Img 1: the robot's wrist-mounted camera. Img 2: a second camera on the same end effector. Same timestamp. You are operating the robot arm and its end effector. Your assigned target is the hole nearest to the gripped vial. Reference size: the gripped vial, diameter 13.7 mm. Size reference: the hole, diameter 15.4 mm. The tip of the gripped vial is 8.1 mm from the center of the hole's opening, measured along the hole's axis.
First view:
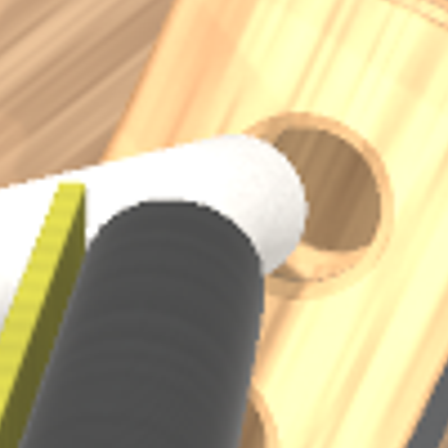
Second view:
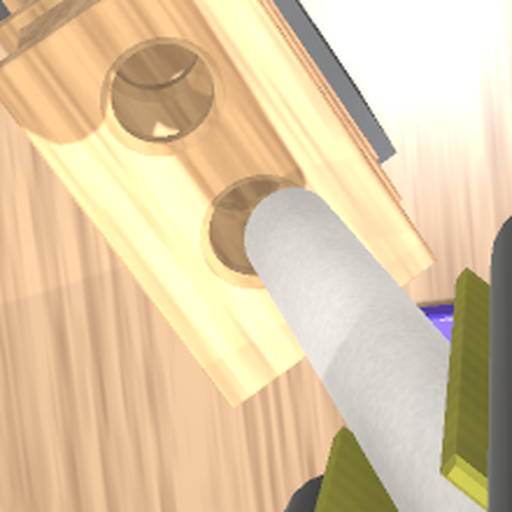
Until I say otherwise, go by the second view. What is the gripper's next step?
Swing the gripped vial's back end 6 deg left and 6 deg away from the camera, pivoting on its leading end. Move the gripped vial 4.1 mm left and 2.4 mm away from the camera. Then push it straight in.
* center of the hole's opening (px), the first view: [300, 207]
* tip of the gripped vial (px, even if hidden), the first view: [239, 206]
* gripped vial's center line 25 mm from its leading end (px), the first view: [143, 238]
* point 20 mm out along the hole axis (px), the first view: [267, 231]
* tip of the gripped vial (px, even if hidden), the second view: [289, 232]
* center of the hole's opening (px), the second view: [260, 232]
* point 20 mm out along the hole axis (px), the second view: [279, 298]
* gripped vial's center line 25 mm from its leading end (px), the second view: [333, 294]
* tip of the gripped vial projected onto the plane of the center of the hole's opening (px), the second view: [280, 208]
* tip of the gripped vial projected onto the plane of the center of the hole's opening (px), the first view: [253, 197]
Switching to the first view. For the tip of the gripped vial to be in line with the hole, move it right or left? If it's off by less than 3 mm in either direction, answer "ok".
right
